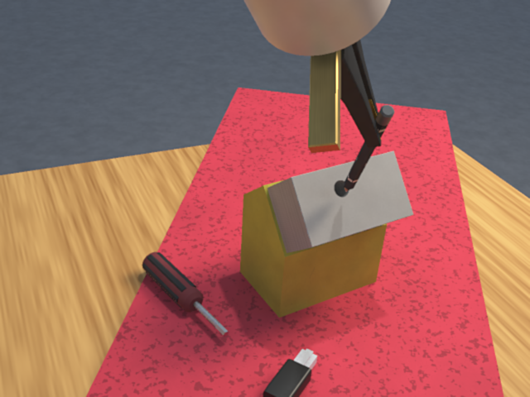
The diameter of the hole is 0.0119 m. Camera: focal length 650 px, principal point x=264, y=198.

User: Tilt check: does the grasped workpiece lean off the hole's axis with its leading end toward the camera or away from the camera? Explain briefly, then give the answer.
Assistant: Leading end at x=345, y=191
50 mm back along its center line: x=362, y=159
If it were straight, that would be at x=390, y=175
The difference has a component of 16.7 px toward the camera
At about 1.34 px/mm, that's 16.7 / 1.34 = 12.5 mm
Its tail end leans asin(12.5 / 50) = 14° that way, so its leading end points away from the camera
=> away
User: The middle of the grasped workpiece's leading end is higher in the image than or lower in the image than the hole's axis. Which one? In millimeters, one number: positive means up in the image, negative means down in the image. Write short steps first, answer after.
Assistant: Leading end at x=345, y=191, hole at x=341, y=188
Gap along the axis ≈ 6.1 mm
Pushed straight in, it lands at x=341, y=192
Its miss has a component of 3.7 px down in the image
Scale that way ≈ 1.47 px/mm
Offset = 3.7 / 1.47 = 2.5 mm
=> -2.5
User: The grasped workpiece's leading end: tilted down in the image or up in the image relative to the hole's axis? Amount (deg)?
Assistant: down, 17°
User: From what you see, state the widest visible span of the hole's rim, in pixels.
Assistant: 17 px
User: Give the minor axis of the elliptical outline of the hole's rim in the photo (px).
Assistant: 15 px
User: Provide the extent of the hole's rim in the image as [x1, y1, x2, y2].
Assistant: [333, 180, 348, 197]
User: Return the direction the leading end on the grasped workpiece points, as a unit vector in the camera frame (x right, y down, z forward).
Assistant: [-0.08, 0.37, 0.92]
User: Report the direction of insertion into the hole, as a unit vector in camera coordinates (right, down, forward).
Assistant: [-0.42, 0.18, 0.89]
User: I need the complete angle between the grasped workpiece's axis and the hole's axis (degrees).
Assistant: 23°
